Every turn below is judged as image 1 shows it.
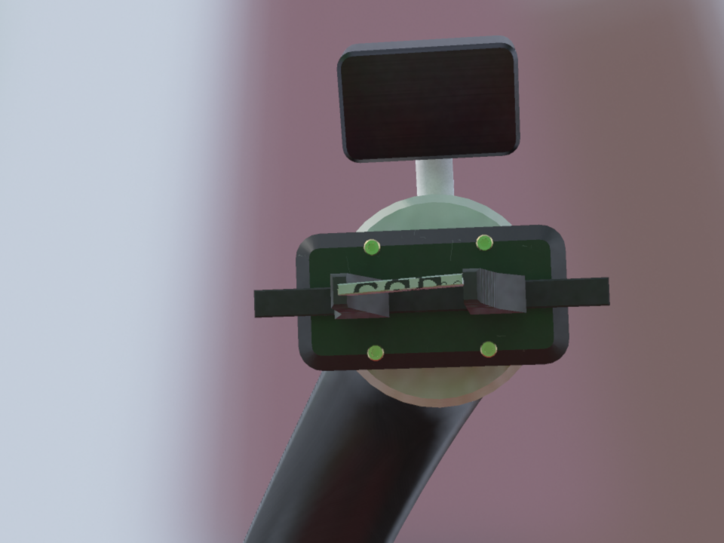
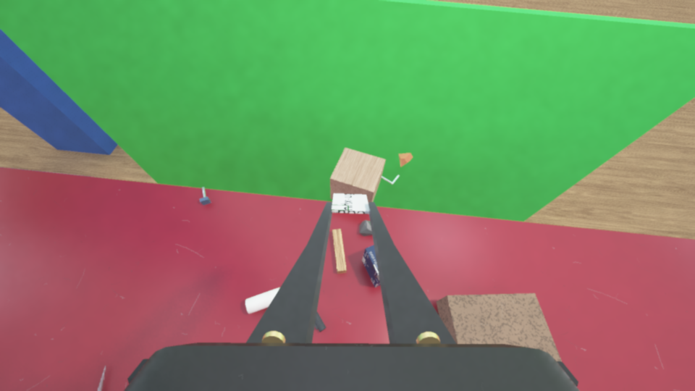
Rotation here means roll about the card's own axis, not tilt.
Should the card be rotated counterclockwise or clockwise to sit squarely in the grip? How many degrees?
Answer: clockwise, 3 deg
